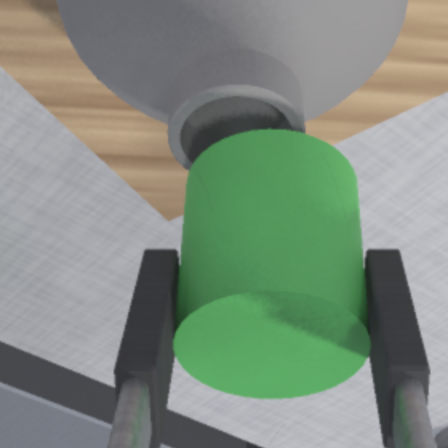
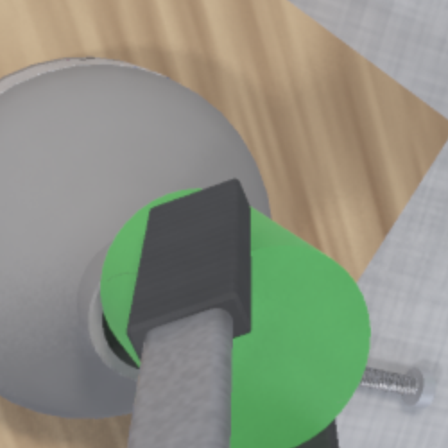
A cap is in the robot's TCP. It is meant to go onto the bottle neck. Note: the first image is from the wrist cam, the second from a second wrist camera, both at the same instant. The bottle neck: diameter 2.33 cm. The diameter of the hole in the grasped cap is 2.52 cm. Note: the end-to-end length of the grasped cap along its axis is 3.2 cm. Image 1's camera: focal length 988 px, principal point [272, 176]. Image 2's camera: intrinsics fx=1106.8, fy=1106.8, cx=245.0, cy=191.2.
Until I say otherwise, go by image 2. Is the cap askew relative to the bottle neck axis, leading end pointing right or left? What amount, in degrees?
Left, 2°
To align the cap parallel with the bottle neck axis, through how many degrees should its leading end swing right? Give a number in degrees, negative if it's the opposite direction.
2
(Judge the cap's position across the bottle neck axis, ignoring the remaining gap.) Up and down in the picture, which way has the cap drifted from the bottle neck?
Up
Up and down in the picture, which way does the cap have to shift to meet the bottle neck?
Down
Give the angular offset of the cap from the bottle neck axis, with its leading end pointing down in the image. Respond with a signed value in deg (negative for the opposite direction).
-1
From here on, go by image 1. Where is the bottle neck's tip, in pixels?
[236, 139]
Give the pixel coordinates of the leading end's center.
[271, 188]
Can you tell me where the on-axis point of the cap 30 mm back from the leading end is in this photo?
[271, 340]
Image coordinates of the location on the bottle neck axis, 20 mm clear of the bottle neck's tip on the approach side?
[238, 228]
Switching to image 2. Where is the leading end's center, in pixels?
[190, 278]
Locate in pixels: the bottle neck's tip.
[160, 315]
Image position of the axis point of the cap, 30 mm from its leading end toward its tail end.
[267, 348]
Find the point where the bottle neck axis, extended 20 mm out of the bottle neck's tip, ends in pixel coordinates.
[198, 359]
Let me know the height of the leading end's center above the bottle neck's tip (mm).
6 mm
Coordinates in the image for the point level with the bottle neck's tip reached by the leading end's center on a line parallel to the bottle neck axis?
[179, 267]
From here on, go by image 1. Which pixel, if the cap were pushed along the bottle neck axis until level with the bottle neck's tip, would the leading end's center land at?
[270, 163]
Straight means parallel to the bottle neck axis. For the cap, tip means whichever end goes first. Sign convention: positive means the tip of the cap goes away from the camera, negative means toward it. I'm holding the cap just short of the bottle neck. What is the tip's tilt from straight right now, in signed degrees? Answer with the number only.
-2
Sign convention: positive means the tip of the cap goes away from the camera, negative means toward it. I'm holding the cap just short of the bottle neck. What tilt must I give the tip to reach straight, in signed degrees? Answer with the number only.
2
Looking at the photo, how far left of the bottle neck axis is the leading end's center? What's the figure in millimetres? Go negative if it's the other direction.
-6
